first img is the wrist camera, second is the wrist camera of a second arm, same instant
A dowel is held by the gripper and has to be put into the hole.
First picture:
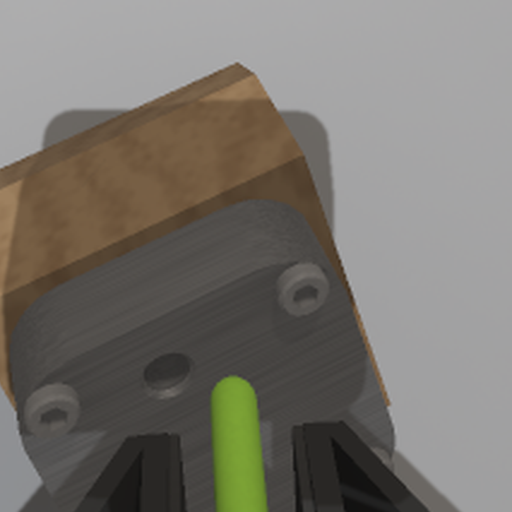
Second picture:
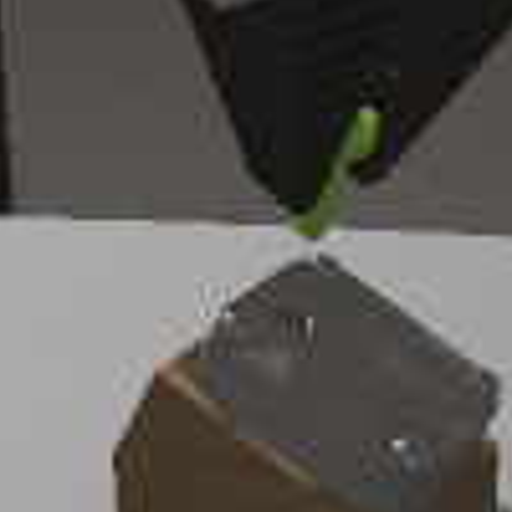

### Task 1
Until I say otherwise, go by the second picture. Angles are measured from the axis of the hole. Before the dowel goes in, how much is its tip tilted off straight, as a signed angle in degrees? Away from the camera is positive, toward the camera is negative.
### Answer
+12°

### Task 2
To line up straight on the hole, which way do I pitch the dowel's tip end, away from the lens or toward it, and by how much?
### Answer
Toward the lens, 12°

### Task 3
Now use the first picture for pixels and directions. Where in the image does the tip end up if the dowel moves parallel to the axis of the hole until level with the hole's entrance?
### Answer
(206, 313)

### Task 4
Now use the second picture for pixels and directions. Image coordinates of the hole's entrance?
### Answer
(295, 317)

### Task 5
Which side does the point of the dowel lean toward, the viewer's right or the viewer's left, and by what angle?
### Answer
The viewer's right, 8°

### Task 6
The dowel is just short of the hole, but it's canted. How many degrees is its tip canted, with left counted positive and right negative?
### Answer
-8°

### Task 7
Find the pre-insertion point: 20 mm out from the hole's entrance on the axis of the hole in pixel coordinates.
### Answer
(342, 232)

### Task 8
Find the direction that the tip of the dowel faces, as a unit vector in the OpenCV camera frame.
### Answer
[-0.17, 0.65, 0.74]

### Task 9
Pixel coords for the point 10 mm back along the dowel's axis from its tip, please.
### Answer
(321, 197)

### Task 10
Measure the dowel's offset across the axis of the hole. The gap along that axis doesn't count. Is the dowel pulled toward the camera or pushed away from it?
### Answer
pushed

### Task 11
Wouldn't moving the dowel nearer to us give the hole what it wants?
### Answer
Yes

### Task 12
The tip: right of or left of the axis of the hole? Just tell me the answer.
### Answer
Left

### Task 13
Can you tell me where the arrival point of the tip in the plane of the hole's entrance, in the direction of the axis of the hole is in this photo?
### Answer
(284, 283)

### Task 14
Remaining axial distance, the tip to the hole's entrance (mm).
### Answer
10.9 mm

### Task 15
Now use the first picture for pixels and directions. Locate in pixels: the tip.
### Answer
(232, 383)

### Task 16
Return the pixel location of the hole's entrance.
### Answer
(168, 375)

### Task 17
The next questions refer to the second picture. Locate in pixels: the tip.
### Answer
(308, 238)
